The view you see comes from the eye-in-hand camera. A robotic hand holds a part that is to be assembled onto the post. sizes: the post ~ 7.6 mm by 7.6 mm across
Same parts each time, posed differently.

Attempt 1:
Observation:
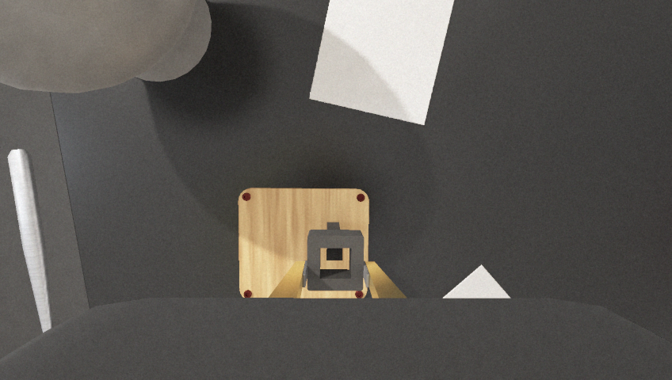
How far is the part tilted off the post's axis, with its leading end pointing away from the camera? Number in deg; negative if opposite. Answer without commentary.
0.0

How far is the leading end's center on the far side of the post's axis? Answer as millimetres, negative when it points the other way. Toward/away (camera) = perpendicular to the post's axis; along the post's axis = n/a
0.0

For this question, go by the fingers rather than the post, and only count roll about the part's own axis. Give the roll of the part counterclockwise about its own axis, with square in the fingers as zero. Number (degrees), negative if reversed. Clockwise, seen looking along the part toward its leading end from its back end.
0.0

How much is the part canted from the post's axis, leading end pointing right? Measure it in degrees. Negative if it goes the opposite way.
0.0

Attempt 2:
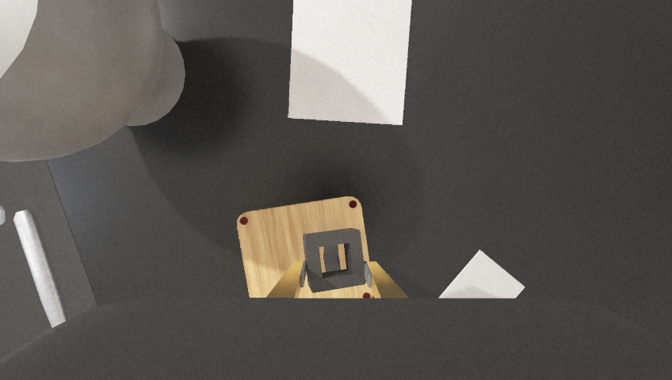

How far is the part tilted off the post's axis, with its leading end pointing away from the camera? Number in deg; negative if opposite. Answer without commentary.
7.8

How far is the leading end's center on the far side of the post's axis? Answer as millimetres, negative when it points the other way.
-7.0

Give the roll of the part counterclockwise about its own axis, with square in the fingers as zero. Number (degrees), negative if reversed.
7.1

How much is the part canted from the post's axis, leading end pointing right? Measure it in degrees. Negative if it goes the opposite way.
-10.0
